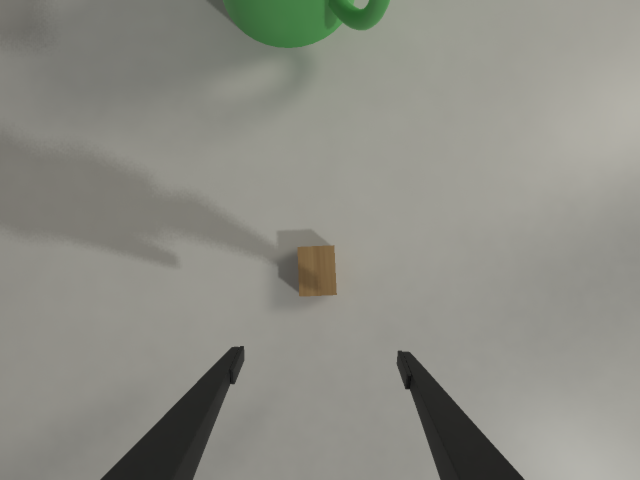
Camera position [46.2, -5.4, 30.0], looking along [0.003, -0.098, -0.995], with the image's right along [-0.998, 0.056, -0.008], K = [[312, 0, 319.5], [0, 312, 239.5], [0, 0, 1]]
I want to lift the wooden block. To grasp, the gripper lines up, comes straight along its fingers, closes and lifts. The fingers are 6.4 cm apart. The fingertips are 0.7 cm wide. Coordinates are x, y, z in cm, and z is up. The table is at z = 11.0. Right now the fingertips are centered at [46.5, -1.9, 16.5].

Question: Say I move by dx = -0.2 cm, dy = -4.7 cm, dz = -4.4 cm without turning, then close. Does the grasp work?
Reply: Yes.
